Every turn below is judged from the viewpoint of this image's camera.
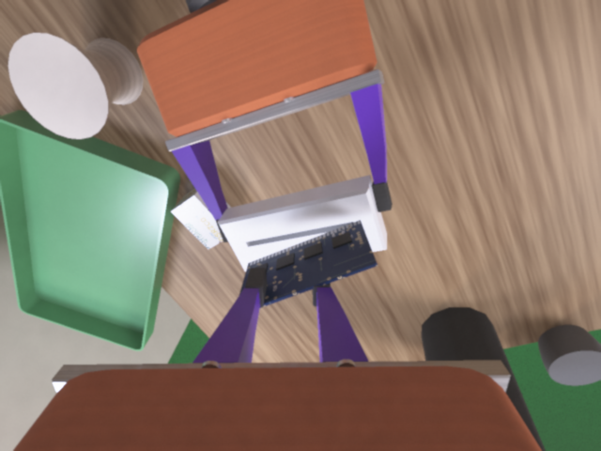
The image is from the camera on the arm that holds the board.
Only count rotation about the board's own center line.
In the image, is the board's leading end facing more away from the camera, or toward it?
away

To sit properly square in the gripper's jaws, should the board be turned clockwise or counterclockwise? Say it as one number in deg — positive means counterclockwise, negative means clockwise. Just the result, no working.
-22

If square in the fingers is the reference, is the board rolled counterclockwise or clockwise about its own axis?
counterclockwise
